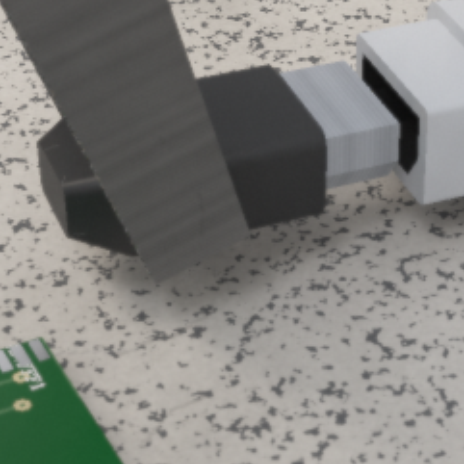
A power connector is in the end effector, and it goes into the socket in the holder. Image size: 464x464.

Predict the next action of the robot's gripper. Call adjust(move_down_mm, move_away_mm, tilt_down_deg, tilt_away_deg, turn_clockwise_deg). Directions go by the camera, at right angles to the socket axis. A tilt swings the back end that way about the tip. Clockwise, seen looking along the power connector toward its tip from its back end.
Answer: adjust(0.0, 0.0, 0, 0, 0)
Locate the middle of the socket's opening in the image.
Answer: [389, 118]
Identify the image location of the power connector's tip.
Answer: [372, 121]
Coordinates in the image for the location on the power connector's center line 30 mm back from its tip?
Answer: [121, 174]
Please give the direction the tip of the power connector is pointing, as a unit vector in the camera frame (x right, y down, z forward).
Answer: [0.91, -0.22, 0.34]
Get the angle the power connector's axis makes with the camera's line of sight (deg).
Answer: 69.2 deg
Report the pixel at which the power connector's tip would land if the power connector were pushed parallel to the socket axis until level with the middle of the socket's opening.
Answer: [389, 118]
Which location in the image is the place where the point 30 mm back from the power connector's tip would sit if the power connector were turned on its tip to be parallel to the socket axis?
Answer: [121, 174]
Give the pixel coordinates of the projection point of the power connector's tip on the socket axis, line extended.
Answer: [372, 121]
